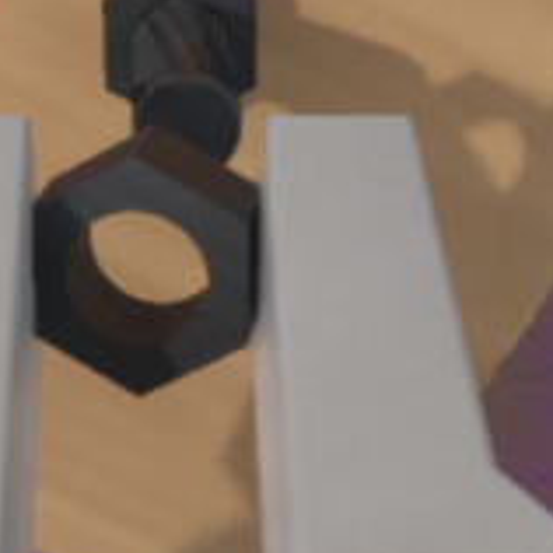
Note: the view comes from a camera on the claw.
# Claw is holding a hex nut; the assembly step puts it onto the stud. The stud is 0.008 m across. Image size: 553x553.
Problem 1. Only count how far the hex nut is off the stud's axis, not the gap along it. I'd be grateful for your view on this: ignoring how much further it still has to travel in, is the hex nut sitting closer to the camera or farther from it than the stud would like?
farther
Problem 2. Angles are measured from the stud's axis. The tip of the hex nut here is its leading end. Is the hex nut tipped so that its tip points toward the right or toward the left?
Its tip points toward the right.
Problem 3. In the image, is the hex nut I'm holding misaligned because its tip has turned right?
Yes
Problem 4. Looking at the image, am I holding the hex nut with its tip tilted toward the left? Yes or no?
No
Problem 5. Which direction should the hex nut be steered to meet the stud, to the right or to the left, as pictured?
It should be steered to the right.
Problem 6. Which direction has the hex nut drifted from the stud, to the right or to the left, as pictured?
It has drifted to the left.
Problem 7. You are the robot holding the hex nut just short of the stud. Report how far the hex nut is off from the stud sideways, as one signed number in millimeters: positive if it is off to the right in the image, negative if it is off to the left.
-2.2 mm
